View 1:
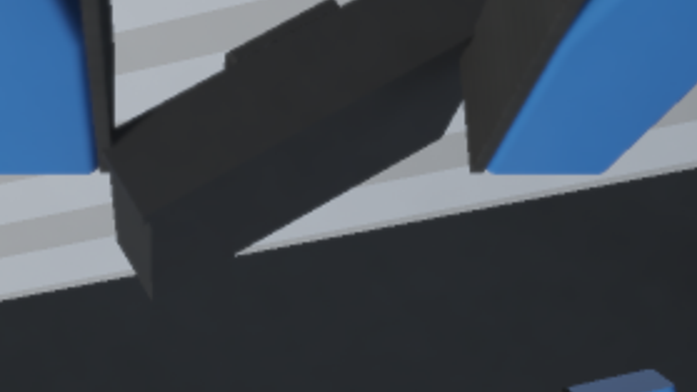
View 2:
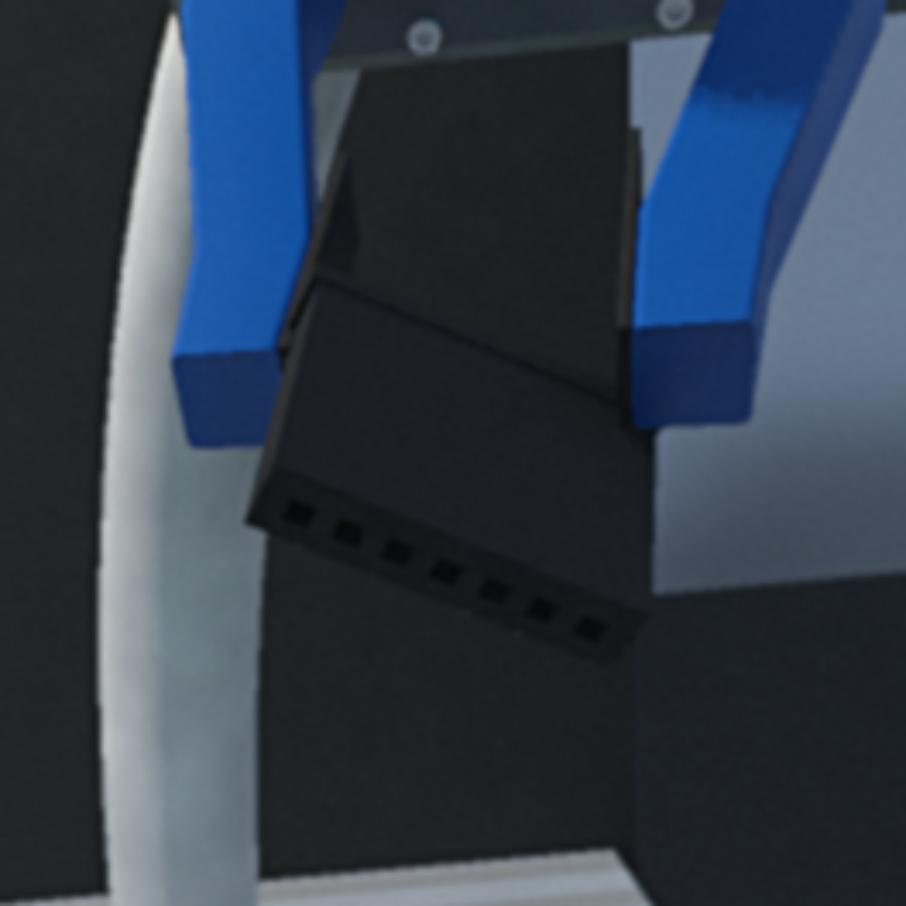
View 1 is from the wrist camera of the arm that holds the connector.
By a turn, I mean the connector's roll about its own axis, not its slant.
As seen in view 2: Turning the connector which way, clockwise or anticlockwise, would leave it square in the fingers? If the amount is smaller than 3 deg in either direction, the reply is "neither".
anticlockwise
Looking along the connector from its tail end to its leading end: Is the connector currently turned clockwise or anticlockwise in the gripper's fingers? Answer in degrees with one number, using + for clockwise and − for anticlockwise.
-30
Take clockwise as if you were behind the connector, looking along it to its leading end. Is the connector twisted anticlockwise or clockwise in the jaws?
anticlockwise
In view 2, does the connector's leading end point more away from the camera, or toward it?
toward
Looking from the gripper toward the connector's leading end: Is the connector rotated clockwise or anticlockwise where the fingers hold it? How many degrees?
anticlockwise, 30 deg
